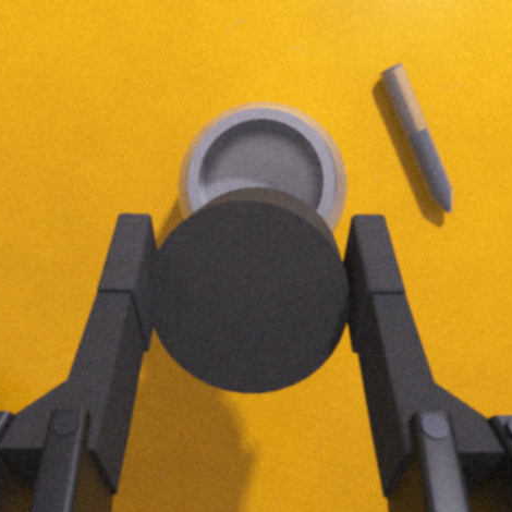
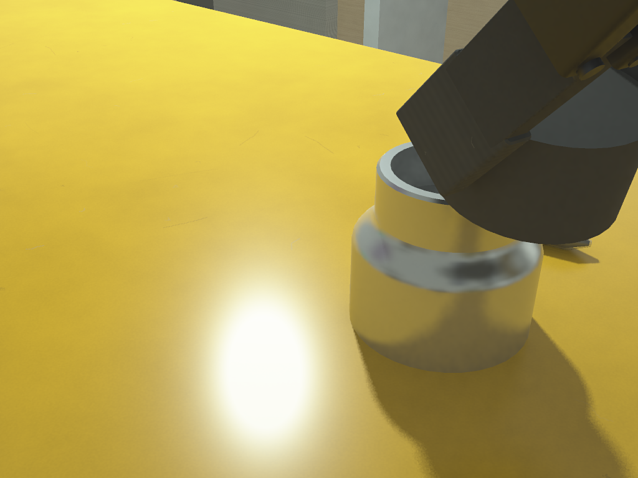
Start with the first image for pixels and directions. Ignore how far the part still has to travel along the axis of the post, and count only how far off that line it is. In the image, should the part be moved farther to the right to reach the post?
Yes
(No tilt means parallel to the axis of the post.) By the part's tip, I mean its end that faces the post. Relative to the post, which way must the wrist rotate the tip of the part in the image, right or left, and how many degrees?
Left, 4 degrees
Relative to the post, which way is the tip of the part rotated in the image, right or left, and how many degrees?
Right, 4 degrees
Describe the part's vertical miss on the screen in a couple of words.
Too far down
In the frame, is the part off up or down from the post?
down
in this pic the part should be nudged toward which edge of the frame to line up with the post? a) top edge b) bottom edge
a
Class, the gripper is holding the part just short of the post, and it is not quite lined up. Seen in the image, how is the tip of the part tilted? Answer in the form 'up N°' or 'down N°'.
up 10°
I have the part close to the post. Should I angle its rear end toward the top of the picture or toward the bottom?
Top
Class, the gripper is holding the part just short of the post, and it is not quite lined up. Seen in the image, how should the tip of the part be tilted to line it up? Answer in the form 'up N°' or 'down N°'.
down 10°
